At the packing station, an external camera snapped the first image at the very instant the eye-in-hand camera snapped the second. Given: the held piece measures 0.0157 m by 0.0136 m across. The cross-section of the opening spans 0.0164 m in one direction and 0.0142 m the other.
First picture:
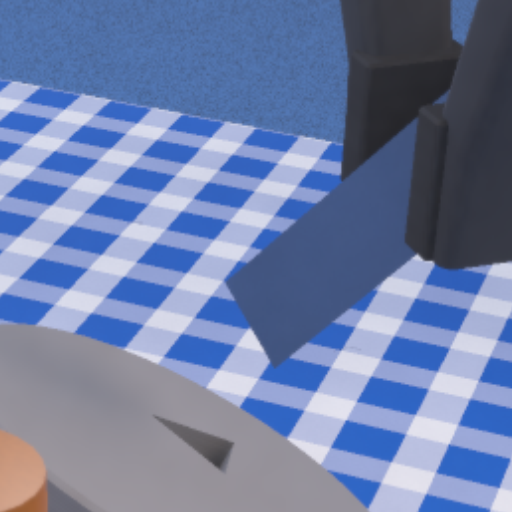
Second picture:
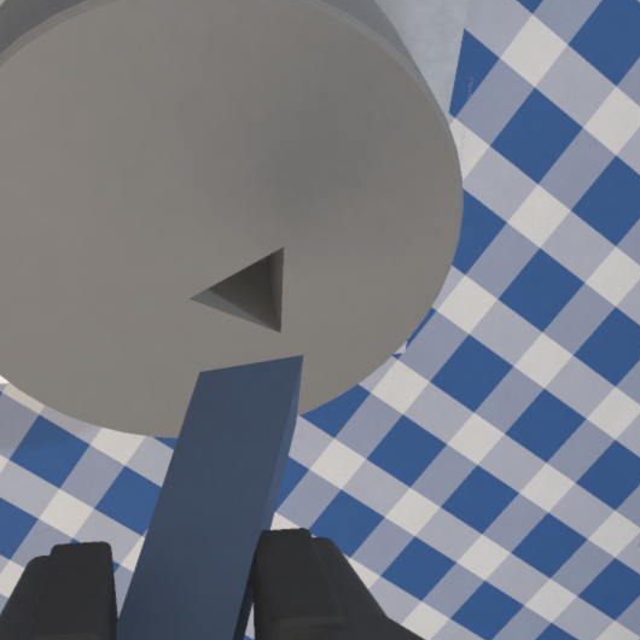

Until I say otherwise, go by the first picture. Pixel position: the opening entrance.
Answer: x=203, y=443
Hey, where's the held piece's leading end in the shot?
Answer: x=265, y=326
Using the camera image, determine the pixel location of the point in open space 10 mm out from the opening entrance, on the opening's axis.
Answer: x=234, y=389
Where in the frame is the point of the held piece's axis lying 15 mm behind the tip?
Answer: x=339, y=265
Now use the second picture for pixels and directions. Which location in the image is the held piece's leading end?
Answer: x=265, y=384
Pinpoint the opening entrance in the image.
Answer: x=251, y=294
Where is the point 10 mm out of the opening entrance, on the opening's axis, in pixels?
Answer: x=258, y=337
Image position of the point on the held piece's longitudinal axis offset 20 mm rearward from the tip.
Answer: x=229, y=517
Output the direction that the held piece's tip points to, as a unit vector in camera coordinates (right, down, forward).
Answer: [0.26, -0.81, 0.52]
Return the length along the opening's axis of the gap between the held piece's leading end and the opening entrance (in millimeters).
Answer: 21
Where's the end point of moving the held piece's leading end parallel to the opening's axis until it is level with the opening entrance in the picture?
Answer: x=248, y=288
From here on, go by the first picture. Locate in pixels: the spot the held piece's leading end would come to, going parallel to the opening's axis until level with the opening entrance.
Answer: x=198, y=442
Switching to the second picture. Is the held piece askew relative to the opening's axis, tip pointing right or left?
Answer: right
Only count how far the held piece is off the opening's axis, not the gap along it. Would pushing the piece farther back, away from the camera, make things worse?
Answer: No
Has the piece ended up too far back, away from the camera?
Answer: No
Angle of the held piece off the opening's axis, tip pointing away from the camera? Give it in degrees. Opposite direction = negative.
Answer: -7.9
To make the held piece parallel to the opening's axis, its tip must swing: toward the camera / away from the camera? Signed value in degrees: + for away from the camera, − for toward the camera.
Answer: 7.9
